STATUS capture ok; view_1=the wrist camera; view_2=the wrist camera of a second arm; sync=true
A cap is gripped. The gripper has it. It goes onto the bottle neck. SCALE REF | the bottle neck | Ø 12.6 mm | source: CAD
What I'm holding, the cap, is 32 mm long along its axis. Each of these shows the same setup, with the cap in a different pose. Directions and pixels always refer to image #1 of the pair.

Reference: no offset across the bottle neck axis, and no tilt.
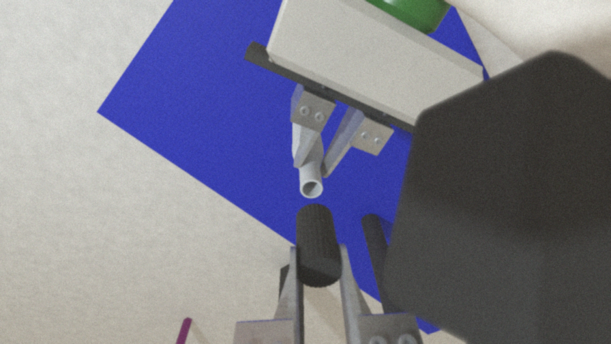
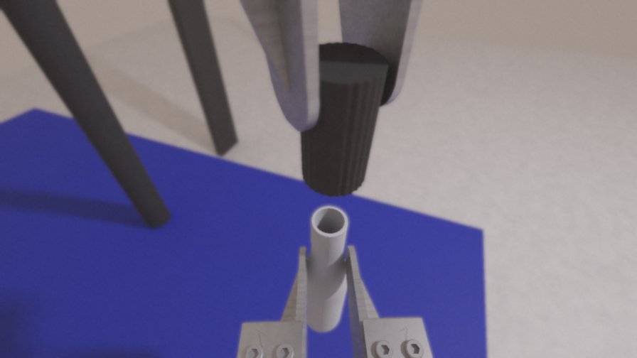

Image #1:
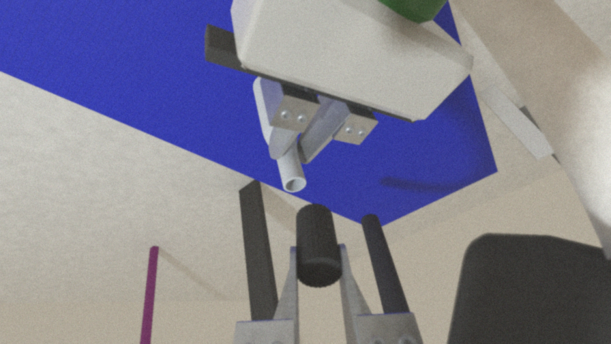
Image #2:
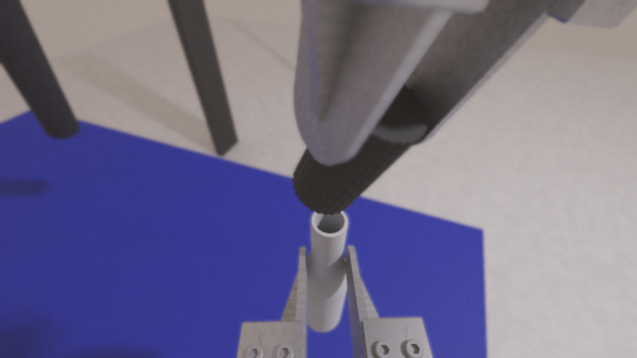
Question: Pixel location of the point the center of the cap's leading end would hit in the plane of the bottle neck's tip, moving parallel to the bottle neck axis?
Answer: (302, 180)

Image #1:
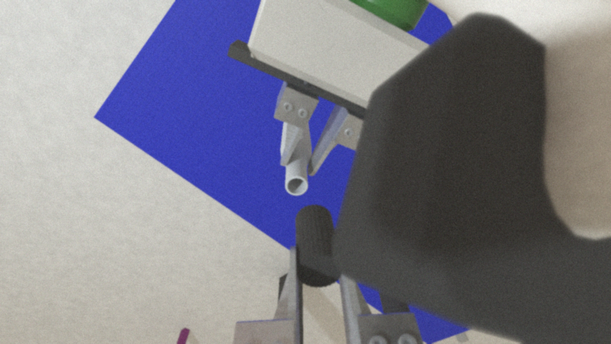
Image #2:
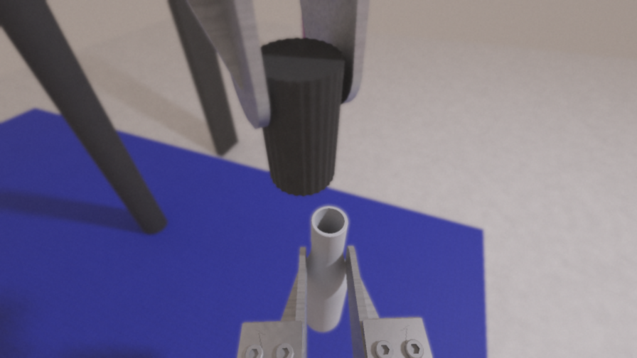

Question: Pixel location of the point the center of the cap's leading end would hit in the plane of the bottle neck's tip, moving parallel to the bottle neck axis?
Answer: (310, 190)

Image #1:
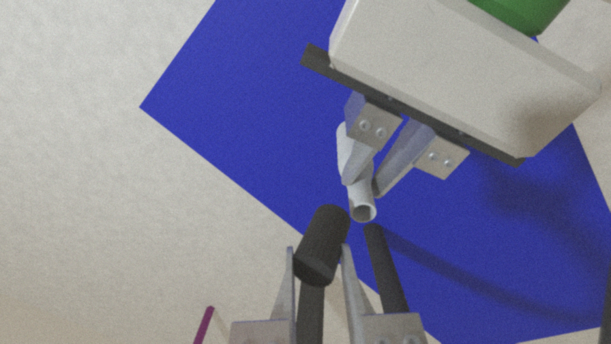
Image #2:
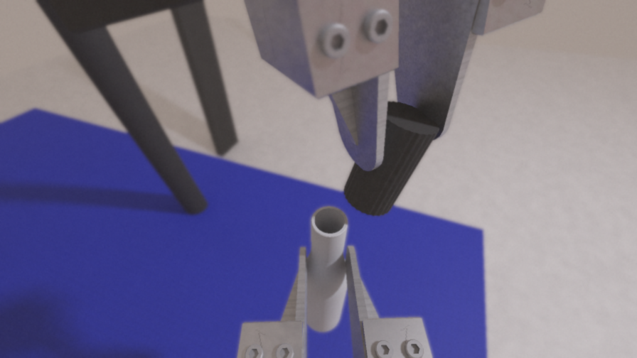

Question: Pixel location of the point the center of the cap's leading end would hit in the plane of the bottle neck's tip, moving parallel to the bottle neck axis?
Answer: (332, 212)
